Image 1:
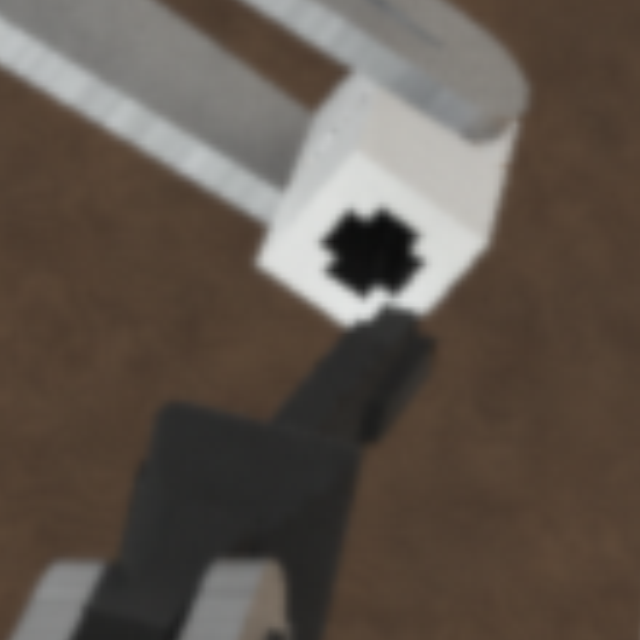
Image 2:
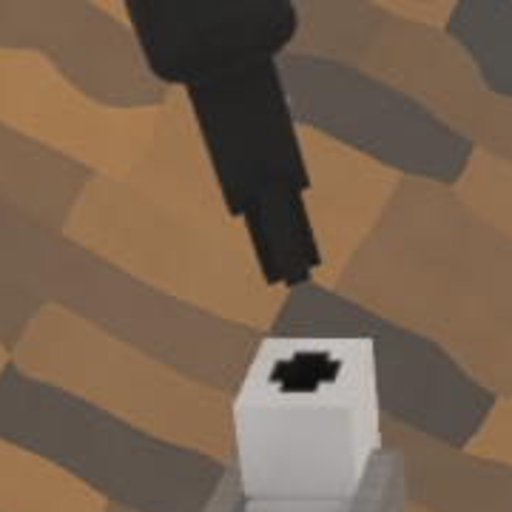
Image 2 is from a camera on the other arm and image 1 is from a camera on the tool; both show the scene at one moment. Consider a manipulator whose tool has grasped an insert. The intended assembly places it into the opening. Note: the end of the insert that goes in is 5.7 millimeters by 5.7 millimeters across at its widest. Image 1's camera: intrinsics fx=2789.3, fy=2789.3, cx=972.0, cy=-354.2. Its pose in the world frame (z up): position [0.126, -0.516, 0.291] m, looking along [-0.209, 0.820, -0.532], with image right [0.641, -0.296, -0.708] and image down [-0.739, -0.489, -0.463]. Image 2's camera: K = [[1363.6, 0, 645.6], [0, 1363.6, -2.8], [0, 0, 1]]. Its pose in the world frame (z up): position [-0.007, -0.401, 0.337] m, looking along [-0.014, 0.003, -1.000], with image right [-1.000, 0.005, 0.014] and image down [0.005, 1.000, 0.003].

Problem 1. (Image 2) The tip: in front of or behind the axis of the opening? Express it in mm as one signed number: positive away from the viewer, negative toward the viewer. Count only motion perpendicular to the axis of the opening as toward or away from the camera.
+3.3
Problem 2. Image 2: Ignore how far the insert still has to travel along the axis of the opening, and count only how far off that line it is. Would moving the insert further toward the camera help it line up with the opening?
Yes
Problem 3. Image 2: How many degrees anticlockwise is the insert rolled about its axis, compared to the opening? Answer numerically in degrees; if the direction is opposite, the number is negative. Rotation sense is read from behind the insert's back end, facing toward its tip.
+28
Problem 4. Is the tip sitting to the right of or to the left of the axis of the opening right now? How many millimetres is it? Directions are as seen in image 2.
0.3 mm left
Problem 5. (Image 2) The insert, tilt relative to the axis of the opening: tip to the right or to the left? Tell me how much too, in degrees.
9° right
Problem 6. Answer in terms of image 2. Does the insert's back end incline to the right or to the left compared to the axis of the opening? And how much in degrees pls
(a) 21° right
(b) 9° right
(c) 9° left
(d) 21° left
c
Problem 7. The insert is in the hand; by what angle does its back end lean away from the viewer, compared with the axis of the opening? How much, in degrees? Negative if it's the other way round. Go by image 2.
-11
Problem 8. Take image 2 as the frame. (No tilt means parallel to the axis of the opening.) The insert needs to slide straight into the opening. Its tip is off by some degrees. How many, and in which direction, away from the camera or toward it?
11 degrees, away from the camera.
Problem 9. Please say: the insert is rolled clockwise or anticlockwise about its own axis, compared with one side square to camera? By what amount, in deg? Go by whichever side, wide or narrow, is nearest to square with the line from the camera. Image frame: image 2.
4° anticlockwise
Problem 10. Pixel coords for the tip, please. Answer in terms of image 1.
(395, 345)
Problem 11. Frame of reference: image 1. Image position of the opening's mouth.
(372, 253)
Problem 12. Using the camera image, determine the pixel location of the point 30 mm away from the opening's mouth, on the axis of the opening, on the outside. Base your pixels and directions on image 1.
(290, 506)
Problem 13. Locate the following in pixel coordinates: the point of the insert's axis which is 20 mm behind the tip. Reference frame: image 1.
(302, 457)
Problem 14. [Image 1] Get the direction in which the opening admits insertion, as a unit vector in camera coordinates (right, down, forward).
[-0.04, -0.30, 0.95]
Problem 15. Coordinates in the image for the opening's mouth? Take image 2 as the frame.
(305, 371)
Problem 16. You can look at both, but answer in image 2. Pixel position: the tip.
(291, 267)
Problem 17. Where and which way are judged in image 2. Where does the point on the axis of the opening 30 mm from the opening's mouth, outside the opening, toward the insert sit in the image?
(278, 105)
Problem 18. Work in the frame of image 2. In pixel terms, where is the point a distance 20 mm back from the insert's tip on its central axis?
(242, 113)
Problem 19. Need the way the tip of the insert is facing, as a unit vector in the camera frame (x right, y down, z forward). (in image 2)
[0.09, 0.84, 0.54]
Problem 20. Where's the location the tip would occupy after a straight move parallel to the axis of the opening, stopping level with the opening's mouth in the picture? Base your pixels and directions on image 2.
(300, 353)
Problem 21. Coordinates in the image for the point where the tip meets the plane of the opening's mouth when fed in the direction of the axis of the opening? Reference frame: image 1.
(418, 266)
